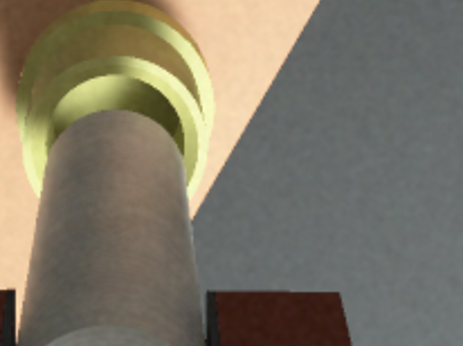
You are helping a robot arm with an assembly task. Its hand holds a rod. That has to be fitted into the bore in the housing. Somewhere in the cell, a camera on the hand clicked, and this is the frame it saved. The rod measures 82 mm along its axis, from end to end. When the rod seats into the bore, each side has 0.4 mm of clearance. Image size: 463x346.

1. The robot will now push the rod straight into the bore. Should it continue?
Yes. It's lined up and straight, so slide it straight in.
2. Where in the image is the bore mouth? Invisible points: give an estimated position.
(115, 146)
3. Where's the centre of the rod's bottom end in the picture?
(114, 175)
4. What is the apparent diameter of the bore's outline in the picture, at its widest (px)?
140
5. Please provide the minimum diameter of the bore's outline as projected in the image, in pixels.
136
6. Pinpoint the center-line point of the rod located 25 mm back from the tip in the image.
(113, 234)
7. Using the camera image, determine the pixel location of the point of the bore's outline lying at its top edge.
(114, 78)
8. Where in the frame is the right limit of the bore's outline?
(185, 146)
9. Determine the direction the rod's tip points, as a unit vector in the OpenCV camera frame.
[-0.01, -0.09, 1.00]
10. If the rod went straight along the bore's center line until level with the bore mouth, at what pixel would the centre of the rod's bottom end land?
(115, 148)
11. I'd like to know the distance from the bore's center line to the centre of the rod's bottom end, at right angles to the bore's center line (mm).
0
